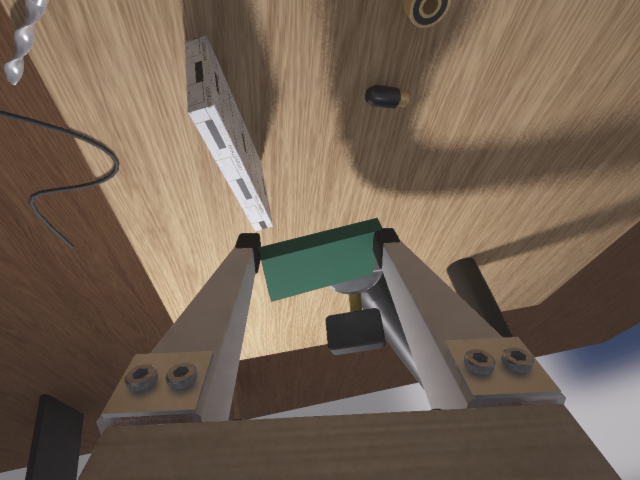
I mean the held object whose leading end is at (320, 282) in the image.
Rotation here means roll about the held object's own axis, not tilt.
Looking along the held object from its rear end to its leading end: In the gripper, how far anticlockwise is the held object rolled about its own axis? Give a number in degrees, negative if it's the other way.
15

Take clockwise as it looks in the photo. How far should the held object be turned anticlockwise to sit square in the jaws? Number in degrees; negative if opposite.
-15
